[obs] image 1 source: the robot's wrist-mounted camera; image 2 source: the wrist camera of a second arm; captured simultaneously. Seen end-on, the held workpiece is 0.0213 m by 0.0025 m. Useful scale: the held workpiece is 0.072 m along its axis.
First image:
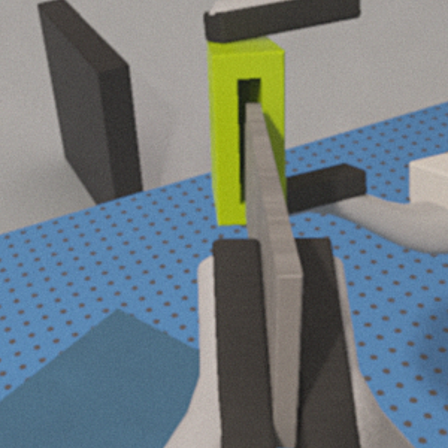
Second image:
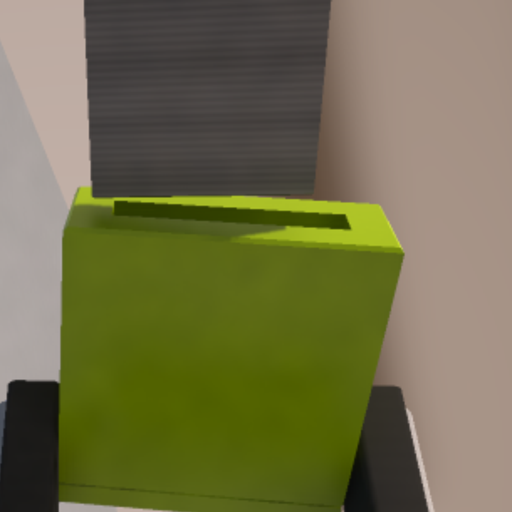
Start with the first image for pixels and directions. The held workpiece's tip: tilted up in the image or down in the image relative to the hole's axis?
up
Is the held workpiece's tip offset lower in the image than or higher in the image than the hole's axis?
lower
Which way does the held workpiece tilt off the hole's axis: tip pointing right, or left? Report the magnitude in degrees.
right, 2 degrees
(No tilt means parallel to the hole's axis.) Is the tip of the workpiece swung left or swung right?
It's swung right.
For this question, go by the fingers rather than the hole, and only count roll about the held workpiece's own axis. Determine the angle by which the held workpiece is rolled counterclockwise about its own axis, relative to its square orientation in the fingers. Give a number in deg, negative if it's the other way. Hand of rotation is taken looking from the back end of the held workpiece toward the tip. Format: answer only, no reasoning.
1
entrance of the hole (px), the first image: (250, 142)
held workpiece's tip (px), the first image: (252, 161)
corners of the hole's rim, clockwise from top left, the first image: (236, 78), (261, 77), (263, 203), (239, 204)
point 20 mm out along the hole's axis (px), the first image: (260, 167)
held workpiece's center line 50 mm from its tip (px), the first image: (272, 277)
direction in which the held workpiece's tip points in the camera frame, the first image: [0.07, -0.46, 0.88]
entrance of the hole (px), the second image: (229, 214)
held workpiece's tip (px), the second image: (201, 193)
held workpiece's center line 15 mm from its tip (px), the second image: (205, 25)
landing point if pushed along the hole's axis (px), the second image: (198, 213)
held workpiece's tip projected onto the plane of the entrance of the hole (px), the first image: (251, 159)
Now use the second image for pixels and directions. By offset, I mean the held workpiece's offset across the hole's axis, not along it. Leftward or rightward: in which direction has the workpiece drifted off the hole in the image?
Leftward
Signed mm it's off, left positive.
3.0 mm
